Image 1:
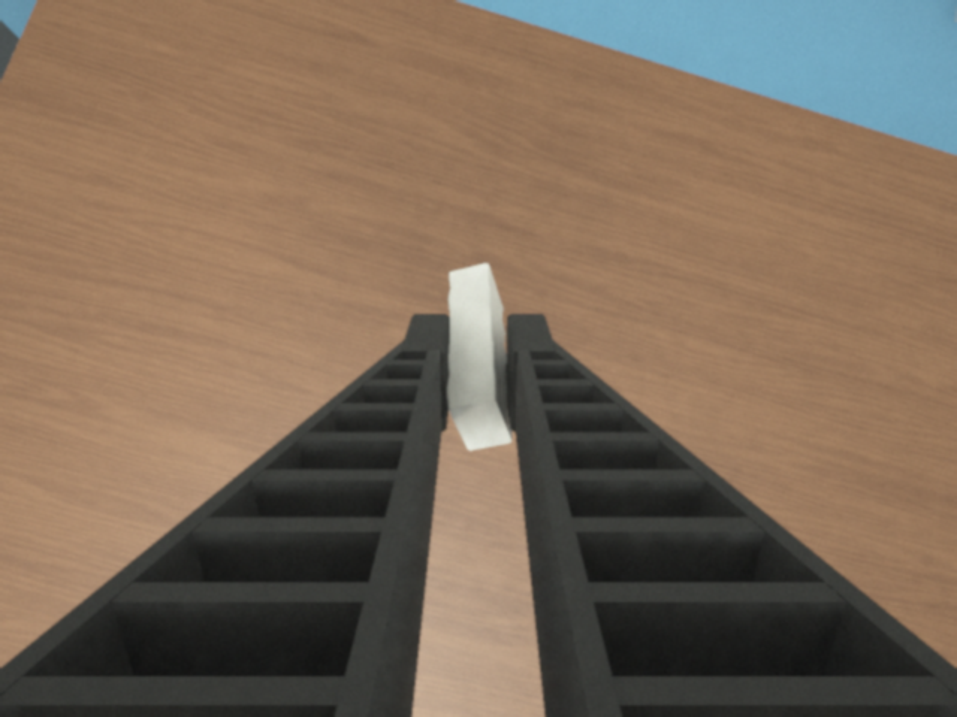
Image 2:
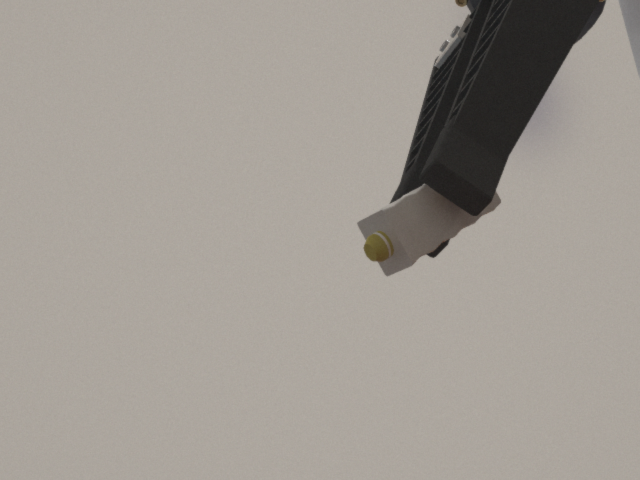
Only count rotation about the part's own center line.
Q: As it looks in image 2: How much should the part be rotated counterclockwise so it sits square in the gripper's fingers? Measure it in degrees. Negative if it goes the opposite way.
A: 16
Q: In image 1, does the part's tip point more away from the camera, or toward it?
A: away
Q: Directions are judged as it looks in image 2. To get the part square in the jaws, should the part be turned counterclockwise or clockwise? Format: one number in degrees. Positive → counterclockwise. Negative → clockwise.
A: 16
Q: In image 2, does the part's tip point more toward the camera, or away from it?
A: toward
